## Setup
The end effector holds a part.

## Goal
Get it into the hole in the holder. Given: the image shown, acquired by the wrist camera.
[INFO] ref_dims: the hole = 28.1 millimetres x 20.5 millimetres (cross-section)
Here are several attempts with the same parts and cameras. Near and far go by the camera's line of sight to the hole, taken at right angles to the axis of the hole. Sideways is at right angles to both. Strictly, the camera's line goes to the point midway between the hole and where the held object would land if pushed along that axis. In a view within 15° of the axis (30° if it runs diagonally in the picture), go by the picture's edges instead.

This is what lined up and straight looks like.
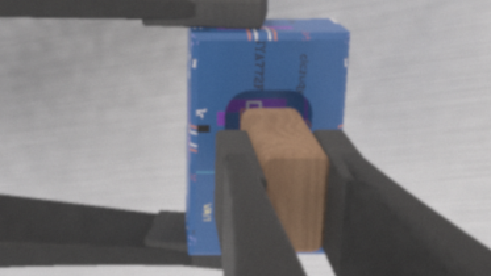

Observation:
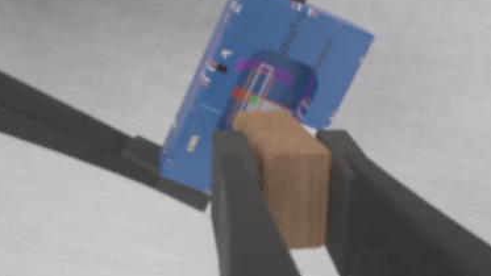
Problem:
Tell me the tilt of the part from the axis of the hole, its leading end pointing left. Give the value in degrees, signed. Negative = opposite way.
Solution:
5

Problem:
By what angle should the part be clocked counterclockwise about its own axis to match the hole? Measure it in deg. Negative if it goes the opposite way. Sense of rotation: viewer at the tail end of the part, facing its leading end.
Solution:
-23
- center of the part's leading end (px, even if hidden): (260, 153)
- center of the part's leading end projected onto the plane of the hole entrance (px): (247, 123)

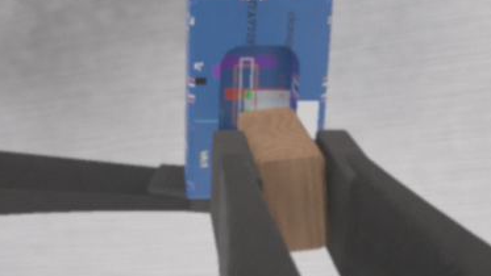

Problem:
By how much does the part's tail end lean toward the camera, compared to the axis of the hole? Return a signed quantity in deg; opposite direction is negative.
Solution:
0

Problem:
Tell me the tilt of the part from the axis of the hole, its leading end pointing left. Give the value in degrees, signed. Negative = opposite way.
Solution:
0

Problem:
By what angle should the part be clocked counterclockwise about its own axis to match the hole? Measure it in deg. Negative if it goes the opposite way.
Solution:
-7
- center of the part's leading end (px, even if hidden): (268, 150)
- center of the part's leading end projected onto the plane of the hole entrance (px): (255, 120)

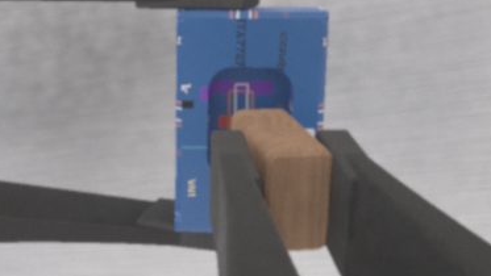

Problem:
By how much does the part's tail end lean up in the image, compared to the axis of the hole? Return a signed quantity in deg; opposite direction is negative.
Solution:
-4

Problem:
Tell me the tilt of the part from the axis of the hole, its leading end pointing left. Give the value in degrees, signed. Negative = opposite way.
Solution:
13

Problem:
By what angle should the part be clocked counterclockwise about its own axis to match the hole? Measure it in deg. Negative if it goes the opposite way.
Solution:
0
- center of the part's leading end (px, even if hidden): (257, 151)
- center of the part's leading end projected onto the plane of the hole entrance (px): (256, 142)
